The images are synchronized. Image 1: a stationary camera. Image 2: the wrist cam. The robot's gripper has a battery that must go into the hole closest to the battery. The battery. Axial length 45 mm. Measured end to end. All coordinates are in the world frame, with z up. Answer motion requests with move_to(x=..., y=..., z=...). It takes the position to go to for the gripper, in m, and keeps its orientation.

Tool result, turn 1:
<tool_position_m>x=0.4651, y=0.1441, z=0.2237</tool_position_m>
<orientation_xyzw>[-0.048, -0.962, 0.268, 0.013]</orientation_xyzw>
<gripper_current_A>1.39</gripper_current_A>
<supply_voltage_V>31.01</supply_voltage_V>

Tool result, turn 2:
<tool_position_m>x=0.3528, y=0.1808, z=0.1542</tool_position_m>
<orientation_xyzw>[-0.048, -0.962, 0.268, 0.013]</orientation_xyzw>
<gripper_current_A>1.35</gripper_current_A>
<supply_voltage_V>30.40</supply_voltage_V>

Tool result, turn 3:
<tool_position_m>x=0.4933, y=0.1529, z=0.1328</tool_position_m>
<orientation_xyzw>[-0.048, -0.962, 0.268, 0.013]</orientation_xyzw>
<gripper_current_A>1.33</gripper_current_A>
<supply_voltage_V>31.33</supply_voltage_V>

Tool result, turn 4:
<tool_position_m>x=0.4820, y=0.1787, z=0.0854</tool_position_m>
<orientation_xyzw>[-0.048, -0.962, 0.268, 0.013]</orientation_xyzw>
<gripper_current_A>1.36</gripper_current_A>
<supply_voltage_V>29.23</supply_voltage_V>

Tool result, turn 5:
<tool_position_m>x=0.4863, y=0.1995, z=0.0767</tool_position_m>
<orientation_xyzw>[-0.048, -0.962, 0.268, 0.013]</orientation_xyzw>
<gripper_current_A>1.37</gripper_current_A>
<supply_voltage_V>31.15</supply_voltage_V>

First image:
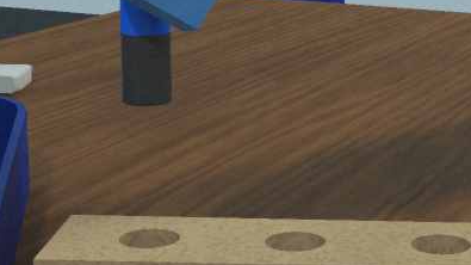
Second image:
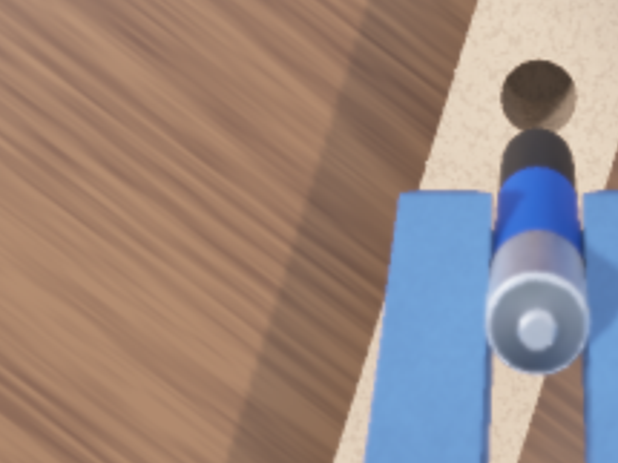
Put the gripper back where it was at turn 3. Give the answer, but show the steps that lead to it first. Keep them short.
Now at x=0.4863, y=0.1995, z=0.0767
Move by x=0.0070, y=-0.0466, z=0.0561
x: 0.4863 + 0.0070 = 0.4933
y: 0.1995 - 0.0466 = 0.1529
z: 0.0767 + 0.0561 = 0.1328
So: move_to(x=0.4933, y=0.1529, z=0.1328)
